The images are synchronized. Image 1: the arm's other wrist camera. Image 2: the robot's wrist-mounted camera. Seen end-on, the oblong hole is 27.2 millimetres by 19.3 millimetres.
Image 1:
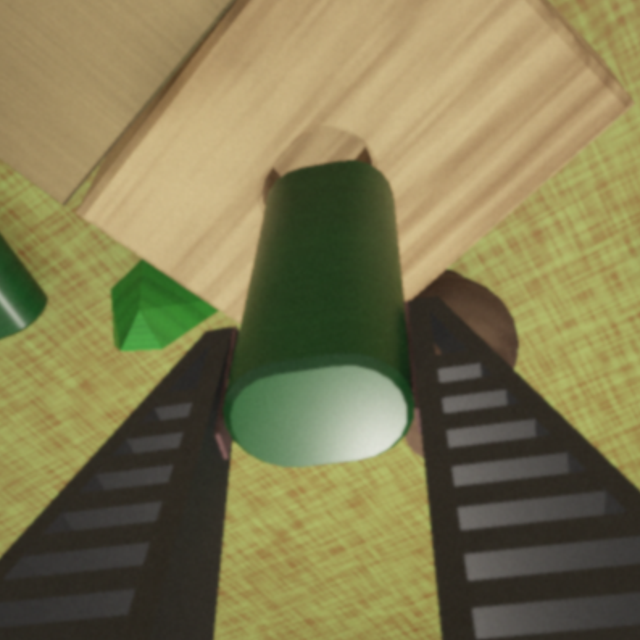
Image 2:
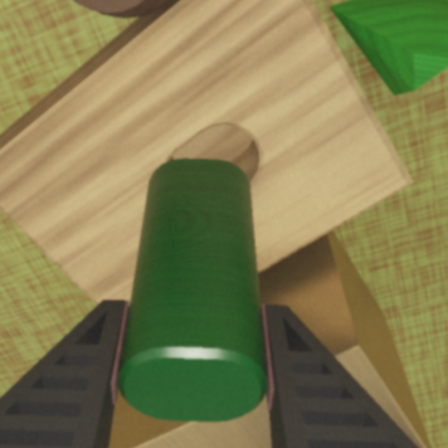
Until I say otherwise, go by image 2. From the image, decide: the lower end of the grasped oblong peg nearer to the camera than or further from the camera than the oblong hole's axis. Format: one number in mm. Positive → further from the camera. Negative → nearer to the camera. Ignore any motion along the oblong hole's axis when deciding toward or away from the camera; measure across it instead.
1
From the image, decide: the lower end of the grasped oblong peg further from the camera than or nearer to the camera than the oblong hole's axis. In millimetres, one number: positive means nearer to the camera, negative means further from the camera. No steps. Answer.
-1
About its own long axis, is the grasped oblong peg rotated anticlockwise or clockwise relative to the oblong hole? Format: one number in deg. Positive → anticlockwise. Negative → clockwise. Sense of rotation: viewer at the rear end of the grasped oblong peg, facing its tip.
-37.9
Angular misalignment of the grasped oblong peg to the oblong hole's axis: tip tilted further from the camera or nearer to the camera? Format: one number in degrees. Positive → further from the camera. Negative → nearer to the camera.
-3.8
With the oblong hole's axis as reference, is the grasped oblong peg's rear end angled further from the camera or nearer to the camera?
Further
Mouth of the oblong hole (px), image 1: (316, 185)
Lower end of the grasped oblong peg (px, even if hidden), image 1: (329, 204)
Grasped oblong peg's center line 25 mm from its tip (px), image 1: (326, 261)
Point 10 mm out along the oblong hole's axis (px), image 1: (315, 206)
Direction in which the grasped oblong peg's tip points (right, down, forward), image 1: [0.04, -0.58, 0.81]
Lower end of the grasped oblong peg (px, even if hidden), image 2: (199, 190)
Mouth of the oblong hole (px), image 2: (211, 169)
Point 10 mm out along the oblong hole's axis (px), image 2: (211, 186)
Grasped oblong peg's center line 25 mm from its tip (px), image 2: (197, 245)
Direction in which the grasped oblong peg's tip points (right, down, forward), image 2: [0.03, -0.68, 0.73]
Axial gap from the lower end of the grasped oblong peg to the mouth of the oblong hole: 11 mm
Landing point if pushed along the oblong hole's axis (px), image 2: (199, 172)
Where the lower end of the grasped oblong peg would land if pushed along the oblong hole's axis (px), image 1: (330, 179)
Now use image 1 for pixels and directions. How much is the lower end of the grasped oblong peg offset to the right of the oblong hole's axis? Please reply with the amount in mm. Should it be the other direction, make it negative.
3
